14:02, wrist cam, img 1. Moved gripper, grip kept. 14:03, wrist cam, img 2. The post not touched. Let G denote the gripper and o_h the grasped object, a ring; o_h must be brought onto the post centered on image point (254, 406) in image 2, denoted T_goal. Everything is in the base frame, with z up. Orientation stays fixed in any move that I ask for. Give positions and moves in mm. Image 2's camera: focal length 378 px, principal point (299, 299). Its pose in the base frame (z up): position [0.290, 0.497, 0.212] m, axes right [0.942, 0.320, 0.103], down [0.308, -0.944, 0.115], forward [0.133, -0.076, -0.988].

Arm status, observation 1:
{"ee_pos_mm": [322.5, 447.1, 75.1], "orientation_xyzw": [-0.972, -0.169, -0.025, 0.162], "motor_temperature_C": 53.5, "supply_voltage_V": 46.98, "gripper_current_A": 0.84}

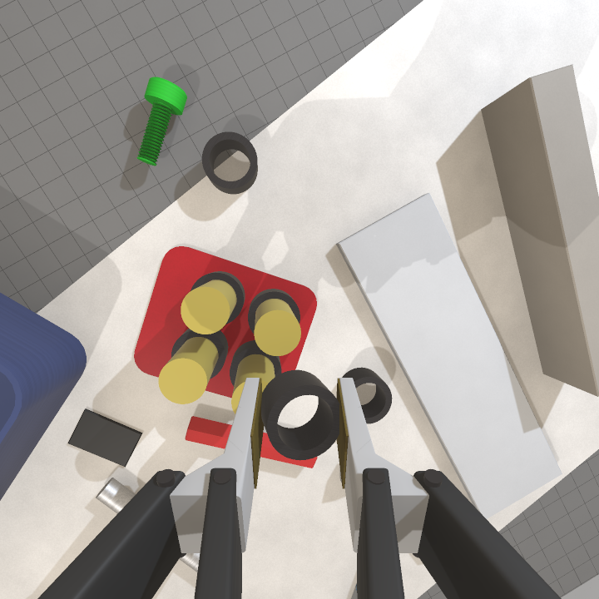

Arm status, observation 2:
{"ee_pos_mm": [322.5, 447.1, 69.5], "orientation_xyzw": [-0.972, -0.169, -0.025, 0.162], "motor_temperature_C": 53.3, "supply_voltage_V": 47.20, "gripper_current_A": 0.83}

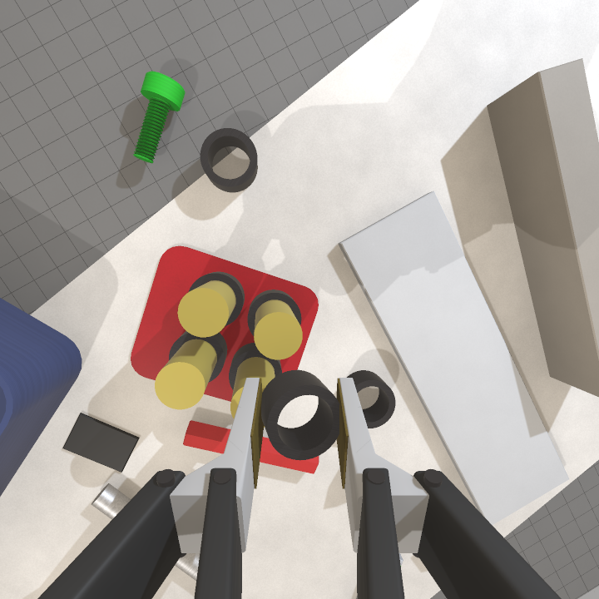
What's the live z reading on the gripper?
69.5 mm
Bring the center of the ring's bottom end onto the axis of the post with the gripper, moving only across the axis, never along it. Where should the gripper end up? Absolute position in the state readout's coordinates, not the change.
[308.8, 438.6, 69.5]
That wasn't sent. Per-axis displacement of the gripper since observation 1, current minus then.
[0.0, 0.0, -5.6]
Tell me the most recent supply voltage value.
47.20 V
